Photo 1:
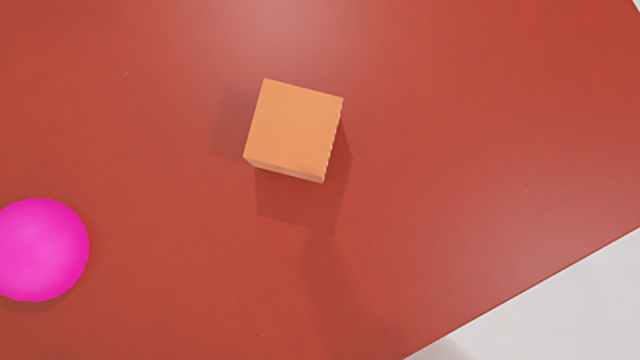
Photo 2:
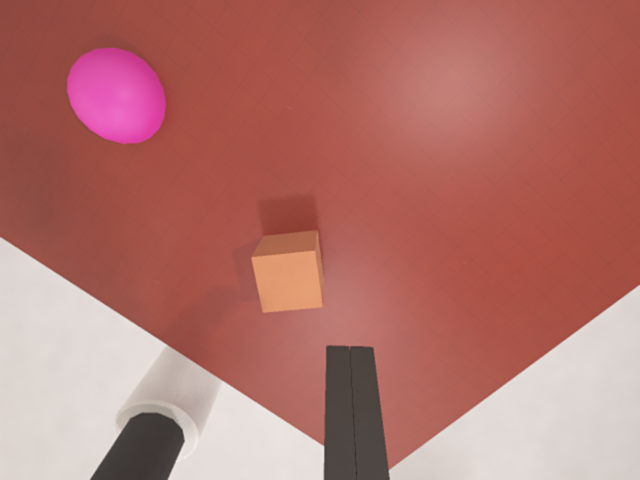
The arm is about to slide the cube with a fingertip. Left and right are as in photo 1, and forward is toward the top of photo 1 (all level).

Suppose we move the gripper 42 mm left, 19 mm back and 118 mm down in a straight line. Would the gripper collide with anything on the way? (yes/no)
no
